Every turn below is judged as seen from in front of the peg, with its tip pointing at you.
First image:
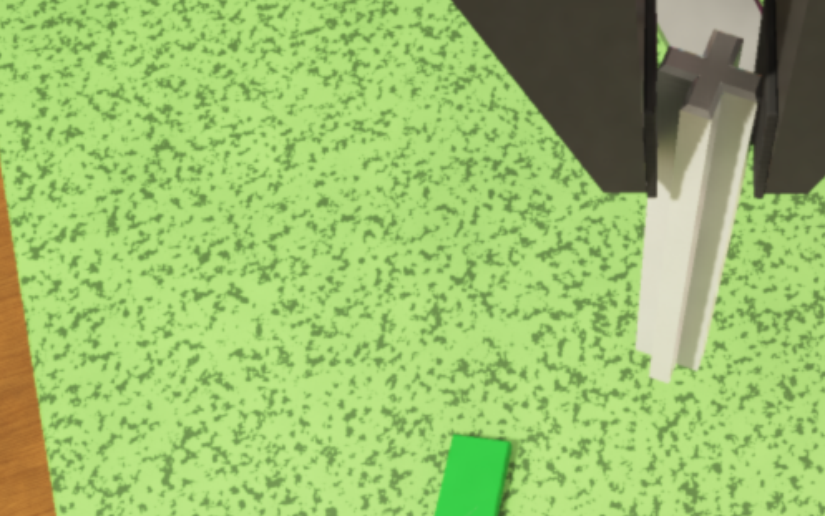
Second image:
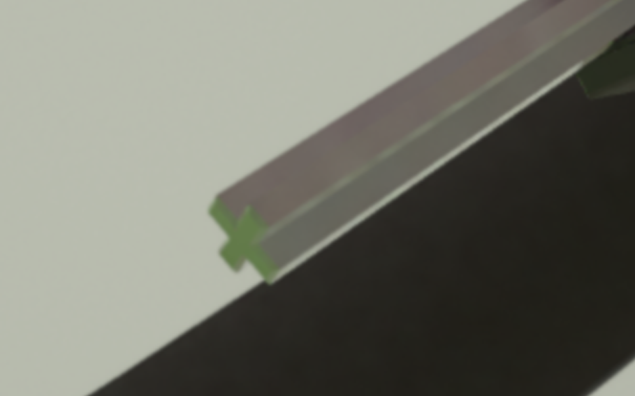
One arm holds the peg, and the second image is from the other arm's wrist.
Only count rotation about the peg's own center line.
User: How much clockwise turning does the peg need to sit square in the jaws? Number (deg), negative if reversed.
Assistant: 19
